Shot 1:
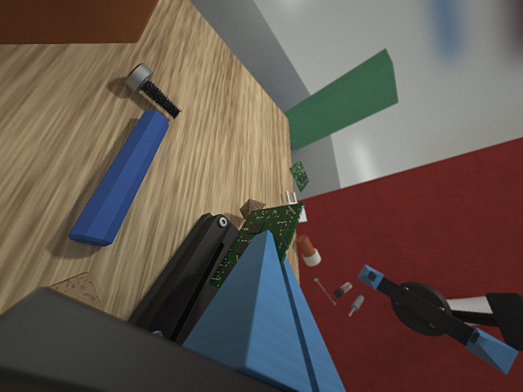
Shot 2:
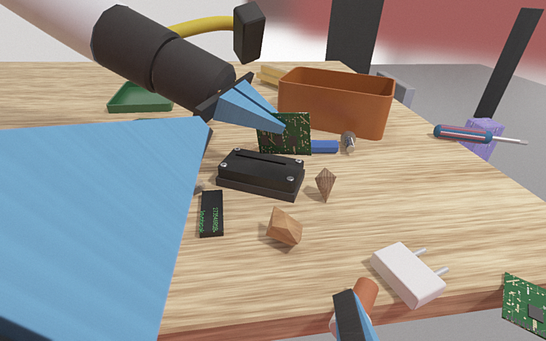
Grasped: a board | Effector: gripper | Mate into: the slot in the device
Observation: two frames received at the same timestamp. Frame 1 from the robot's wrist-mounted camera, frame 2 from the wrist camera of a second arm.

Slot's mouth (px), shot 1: [202, 283]
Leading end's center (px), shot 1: [233, 243]
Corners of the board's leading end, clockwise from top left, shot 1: [250, 211], [251, 213], [210, 283], [208, 282]
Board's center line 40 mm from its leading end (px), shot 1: [285, 243]
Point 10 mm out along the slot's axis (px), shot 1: [213, 284]
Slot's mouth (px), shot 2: [260, 159]
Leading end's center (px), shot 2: [284, 154]
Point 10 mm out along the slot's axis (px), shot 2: [260, 150]
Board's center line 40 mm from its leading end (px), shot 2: [280, 115]
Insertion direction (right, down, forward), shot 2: [-0.03, 0.83, 0.55]
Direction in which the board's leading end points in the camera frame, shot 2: [0.11, 0.86, 0.50]
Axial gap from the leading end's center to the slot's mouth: 11 mm
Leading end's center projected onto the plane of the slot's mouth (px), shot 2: [284, 163]
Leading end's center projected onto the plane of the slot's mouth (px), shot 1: [221, 245]
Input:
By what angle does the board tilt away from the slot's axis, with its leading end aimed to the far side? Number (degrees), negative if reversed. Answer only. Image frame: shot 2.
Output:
-3
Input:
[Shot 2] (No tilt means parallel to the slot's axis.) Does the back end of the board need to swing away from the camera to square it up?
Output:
No
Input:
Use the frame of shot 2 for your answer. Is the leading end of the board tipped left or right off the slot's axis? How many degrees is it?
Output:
Right, 8°
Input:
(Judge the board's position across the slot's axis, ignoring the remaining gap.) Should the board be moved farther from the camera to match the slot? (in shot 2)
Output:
Yes
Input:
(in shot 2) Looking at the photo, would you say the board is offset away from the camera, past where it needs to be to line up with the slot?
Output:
No
